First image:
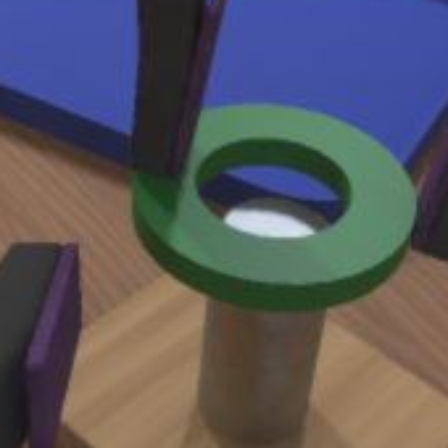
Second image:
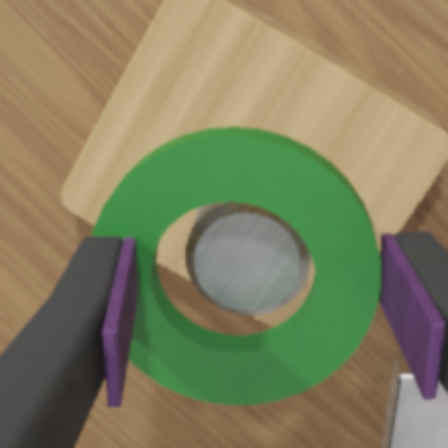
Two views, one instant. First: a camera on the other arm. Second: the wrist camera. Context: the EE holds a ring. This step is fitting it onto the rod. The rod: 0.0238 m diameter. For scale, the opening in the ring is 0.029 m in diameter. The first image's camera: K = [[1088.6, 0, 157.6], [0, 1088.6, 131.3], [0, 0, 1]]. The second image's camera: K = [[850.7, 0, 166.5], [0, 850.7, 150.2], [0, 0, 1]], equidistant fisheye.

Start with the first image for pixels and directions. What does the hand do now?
It's lined up and straight, so push it straight on.
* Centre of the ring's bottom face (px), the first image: [269, 213]
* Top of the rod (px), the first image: [276, 231]
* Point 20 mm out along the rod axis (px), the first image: [288, 146]
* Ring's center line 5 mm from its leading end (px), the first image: [272, 192]
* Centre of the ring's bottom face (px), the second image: [235, 264]
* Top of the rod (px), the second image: [246, 263]
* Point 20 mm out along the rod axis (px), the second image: [238, 310]
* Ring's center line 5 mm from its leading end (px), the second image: [233, 275]
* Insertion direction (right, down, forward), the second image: [0.15, -0.26, 0.95]
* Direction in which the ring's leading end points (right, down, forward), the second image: [0.16, -0.27, 0.95]
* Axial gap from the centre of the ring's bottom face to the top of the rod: 3.3 mm
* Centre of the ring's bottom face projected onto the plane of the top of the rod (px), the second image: [236, 257]
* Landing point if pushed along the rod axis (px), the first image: [267, 226]
